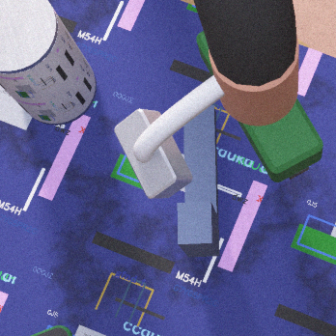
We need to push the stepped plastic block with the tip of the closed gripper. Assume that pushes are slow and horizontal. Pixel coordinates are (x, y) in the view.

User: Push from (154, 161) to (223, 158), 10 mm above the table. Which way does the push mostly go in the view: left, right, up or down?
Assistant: right

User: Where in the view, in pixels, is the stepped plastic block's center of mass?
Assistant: (200, 199)

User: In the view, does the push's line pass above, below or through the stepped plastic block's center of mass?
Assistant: Above it

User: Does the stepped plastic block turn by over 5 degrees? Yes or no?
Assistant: Yes
